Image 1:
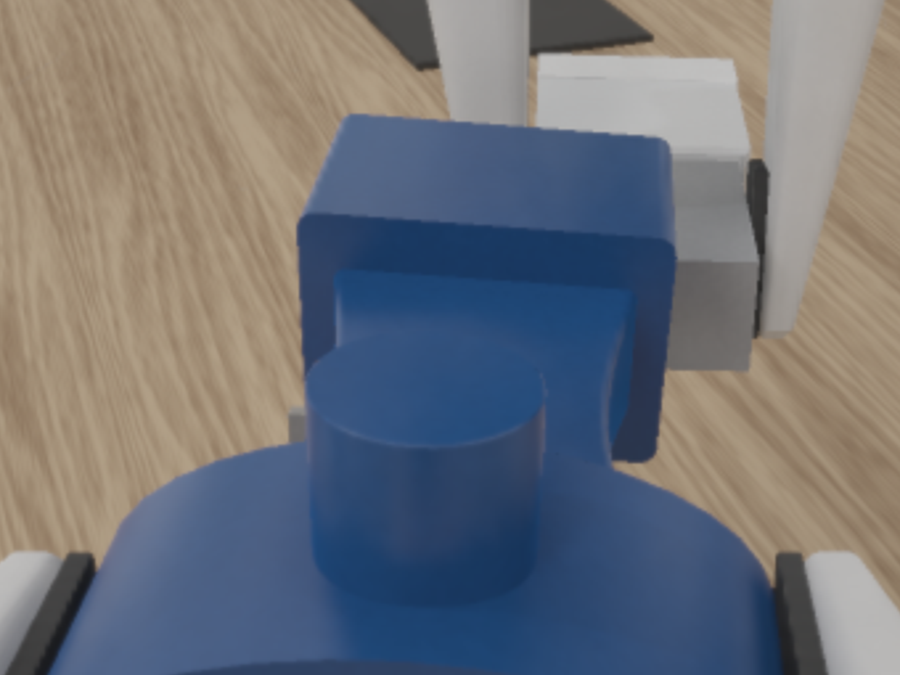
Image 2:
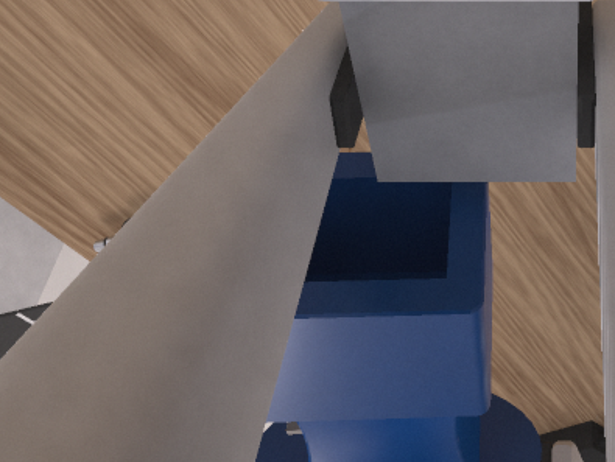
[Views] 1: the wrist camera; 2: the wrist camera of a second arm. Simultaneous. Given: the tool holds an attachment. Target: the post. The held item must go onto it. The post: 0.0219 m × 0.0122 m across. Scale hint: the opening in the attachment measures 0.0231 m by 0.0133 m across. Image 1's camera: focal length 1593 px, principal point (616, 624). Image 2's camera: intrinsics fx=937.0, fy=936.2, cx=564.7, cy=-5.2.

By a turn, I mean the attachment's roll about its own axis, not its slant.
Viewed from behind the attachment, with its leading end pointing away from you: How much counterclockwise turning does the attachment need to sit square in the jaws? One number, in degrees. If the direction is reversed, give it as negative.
4

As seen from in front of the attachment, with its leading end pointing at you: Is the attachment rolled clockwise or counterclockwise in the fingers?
Counterclockwise

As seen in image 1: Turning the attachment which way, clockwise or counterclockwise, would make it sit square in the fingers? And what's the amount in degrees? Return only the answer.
Counterclockwise, 4°

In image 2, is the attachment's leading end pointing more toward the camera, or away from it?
Toward
